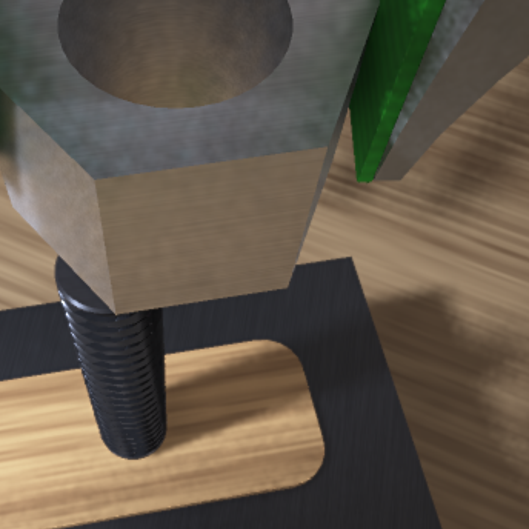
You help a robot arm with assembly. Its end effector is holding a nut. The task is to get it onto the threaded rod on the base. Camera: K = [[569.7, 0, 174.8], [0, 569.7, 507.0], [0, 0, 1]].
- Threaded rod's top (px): (106, 266)
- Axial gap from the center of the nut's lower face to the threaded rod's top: 34 mm
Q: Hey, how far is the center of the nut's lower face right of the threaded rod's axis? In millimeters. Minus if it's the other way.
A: +11
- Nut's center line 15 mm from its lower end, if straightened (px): (175, 45)
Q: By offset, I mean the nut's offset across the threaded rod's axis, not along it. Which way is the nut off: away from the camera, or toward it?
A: toward
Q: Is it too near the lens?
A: Yes
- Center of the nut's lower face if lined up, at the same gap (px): (75, 74)
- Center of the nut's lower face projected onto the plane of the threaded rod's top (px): (175, 351)
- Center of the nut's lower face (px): (175, 185)
